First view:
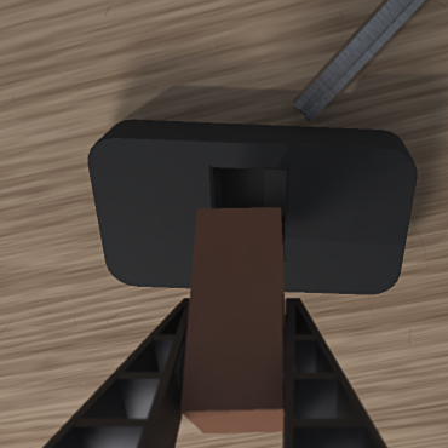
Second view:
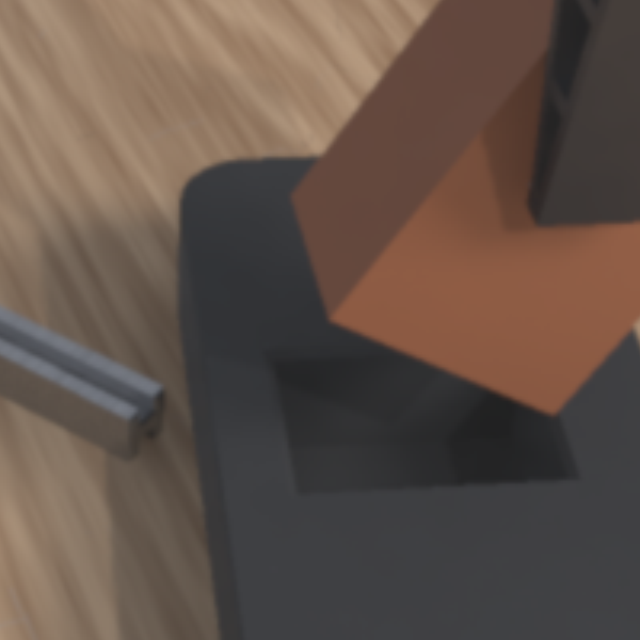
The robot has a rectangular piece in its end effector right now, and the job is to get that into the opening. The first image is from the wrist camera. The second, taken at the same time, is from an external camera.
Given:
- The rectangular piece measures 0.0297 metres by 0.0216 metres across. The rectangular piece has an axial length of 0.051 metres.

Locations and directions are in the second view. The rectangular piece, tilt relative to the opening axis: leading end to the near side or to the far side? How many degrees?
11.9° to the near side
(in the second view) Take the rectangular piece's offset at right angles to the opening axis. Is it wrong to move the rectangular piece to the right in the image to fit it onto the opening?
No
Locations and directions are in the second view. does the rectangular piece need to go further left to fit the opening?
no
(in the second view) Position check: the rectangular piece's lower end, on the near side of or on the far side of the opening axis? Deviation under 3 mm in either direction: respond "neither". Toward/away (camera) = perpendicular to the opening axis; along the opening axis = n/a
neither
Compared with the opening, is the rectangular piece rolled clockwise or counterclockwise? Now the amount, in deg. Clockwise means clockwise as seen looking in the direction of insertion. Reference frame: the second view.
2.6° counterclockwise
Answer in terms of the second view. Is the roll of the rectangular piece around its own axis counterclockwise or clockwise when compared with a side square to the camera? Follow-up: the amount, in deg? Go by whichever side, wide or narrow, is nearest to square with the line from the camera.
34.7° counterclockwise
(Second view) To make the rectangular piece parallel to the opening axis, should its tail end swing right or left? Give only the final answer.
left
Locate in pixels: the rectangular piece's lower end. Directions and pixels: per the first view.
x=244, y=237
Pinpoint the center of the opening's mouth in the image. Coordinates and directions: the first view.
x=249, y=215
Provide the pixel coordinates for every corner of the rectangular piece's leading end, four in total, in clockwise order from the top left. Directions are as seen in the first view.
x=197, y=209, x=281, y=207, x=283, y=260, x=213, y=261
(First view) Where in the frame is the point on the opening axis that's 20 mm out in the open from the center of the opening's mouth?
x=243, y=247
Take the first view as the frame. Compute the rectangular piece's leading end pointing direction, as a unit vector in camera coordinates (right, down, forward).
[-0.02, -0.88, 0.47]
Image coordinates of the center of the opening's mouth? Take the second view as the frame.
x=417, y=411
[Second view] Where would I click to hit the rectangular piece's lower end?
x=421, y=304
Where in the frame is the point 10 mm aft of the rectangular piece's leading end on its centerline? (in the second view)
x=476, y=237
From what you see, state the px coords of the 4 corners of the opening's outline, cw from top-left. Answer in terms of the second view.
x=273, y=353, x=526, y=342, x=569, y=473, x=297, y=487
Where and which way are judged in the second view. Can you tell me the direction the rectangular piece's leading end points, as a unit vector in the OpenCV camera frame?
[-0.54, 0.72, 0.44]
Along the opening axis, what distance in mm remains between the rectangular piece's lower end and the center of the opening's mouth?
16.0 mm
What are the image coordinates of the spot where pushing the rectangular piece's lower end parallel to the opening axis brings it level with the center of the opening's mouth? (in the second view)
x=408, y=413
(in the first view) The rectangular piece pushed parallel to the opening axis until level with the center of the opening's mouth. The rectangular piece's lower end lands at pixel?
x=249, y=212
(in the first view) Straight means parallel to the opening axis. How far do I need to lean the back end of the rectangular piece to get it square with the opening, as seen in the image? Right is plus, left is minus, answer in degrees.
-8.1°
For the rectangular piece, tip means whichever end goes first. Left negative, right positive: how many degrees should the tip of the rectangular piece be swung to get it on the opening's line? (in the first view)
8.1°
